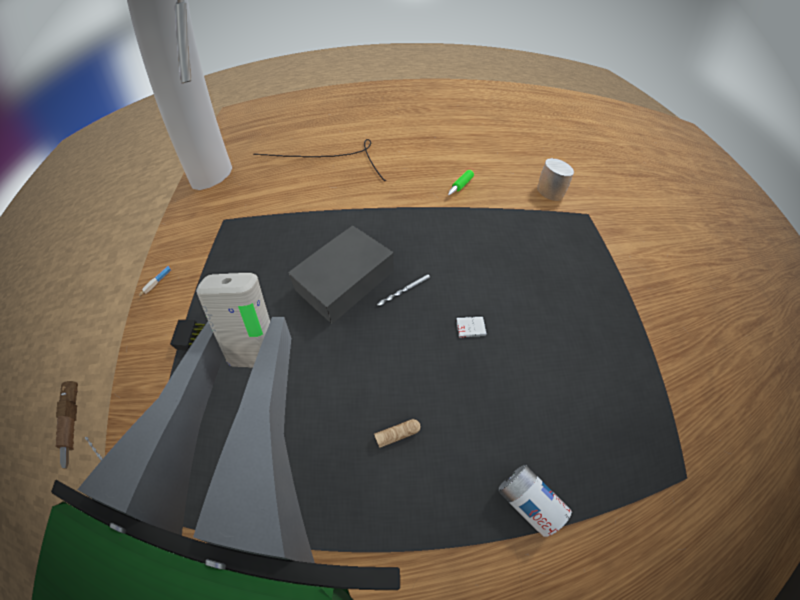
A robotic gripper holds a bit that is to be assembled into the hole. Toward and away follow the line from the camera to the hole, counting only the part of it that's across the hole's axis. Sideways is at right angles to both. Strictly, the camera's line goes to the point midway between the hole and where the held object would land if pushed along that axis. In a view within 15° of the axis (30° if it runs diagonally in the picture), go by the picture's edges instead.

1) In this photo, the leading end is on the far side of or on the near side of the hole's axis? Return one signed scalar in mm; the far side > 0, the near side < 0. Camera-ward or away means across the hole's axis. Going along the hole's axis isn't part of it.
1.0

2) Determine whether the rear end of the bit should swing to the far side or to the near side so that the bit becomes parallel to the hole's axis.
Far side

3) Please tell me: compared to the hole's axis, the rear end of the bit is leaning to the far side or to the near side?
Near side

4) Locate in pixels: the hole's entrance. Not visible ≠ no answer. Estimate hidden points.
(226, 280)

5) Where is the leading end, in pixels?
(186, 82)

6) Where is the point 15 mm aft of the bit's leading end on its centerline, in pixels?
(182, 35)

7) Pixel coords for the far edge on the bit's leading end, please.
(186, 82)

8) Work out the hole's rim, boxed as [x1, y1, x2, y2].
[221, 277, 231, 284]

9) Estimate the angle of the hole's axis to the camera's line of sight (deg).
63

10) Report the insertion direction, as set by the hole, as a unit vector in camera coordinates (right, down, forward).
[0.01, 0.81, 0.59]

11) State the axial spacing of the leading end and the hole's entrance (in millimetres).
68.3

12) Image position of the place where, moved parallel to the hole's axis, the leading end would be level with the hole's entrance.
(228, 278)

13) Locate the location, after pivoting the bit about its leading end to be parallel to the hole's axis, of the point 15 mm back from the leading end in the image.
(182, 36)
